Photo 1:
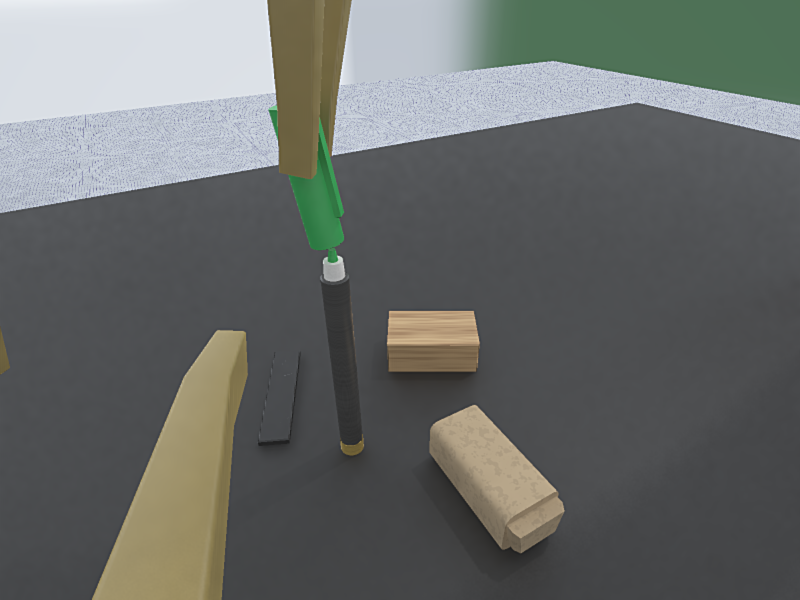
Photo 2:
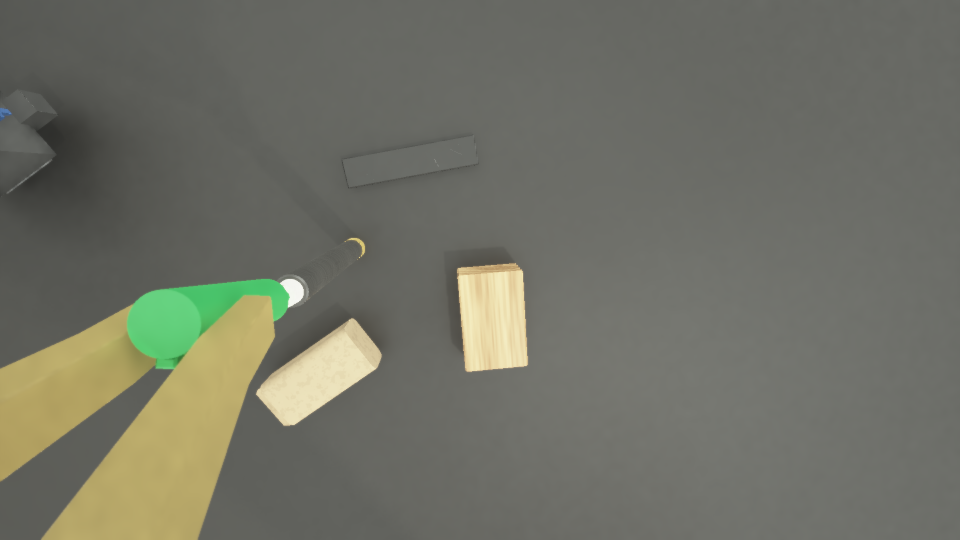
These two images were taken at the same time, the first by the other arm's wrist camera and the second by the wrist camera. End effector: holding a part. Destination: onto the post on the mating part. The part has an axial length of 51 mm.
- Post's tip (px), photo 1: (331, 249)
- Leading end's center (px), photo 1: (327, 242)
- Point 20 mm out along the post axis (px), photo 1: (326, 201)
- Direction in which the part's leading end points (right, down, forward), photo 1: [0.18, 0.83, 0.52]
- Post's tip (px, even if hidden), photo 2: (277, 300)
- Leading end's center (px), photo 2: (266, 300)
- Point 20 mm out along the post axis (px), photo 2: (249, 319)
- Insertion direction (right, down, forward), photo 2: [-0.07, -0.19, 0.98]
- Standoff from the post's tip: 3.9 mm
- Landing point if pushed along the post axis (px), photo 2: (271, 297)
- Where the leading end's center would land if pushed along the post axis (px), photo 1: (328, 251)
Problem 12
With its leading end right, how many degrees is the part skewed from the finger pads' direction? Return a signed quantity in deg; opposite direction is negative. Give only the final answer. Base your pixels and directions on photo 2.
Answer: -1
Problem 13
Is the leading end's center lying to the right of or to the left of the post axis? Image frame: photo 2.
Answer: Left
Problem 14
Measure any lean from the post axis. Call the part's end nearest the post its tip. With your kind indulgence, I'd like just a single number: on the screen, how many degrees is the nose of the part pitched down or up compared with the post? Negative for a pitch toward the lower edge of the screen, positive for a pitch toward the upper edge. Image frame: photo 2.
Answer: -10°
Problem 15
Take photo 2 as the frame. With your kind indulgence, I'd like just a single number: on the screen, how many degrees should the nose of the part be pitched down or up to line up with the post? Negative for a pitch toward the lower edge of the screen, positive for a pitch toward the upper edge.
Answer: +10°
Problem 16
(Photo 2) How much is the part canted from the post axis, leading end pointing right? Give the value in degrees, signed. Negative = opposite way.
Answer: -1
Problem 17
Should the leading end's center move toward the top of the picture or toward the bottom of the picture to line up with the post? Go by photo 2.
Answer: Down
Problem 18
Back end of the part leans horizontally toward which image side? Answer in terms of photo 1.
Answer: Left
